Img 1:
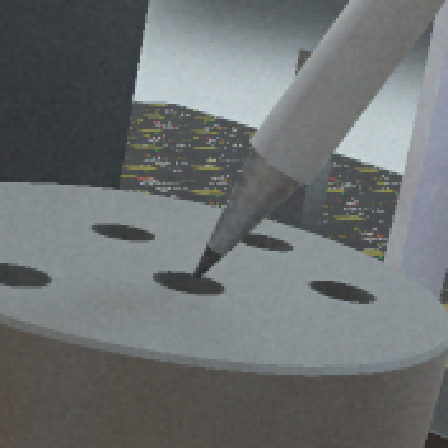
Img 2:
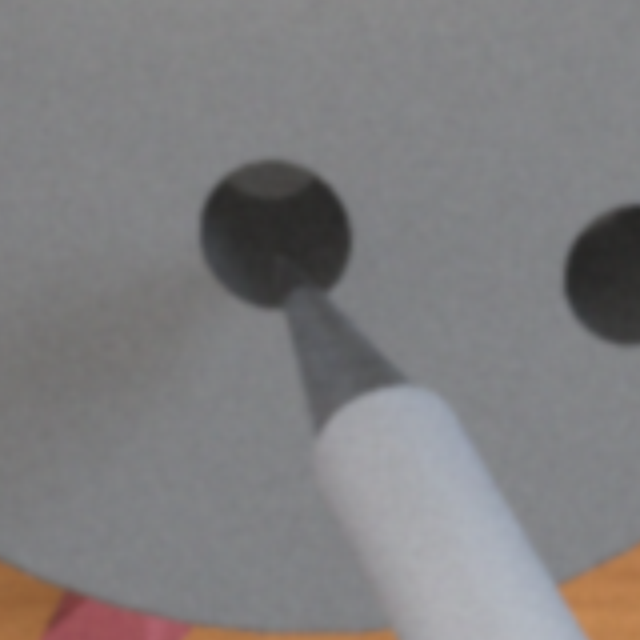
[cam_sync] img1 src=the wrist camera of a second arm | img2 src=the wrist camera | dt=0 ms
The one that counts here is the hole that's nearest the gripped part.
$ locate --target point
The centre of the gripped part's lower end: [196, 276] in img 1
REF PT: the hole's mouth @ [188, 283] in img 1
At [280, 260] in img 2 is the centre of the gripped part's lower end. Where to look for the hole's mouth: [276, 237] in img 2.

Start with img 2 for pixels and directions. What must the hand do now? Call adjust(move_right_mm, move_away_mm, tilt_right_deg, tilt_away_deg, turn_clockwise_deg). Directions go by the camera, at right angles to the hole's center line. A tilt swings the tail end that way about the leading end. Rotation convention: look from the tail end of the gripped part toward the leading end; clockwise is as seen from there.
adjust(-0.2, -1.6, -15, -20, 0)
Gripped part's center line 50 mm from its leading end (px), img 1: [354, 60]
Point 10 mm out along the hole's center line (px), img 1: [198, 232]
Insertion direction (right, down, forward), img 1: [-0.14, 0.91, 0.39]
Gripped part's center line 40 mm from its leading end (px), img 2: [439, 547]
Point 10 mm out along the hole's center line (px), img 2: [279, 270]
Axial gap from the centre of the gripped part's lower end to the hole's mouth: 1.8 mm
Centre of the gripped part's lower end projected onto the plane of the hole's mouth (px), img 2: [279, 254]
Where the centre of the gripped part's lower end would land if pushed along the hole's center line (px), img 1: [194, 285]
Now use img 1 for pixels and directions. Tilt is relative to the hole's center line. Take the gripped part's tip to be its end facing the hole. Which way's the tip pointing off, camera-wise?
Away from the camera.
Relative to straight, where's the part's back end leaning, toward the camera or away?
It's leaning toward the camera.
